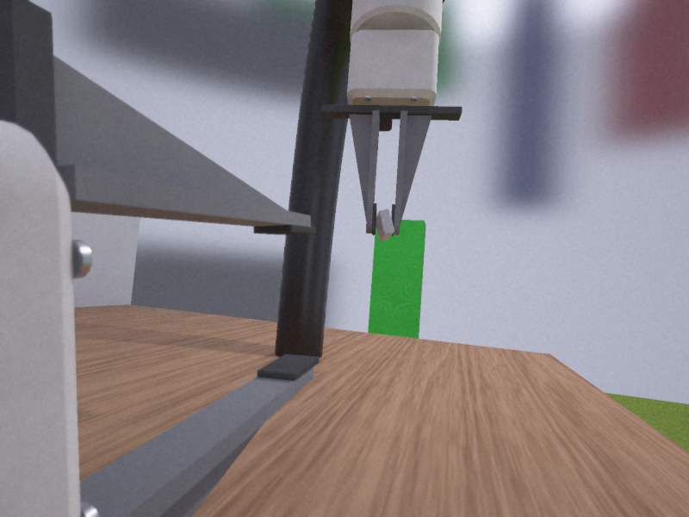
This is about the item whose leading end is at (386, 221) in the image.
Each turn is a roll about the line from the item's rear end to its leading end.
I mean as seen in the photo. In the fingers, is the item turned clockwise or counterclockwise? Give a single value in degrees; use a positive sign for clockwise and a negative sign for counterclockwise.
-17
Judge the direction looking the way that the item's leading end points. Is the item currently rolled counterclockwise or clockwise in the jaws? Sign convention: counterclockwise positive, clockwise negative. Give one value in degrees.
-17
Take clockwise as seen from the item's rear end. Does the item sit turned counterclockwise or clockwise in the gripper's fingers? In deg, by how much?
clockwise, 17°
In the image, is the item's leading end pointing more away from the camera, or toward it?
toward
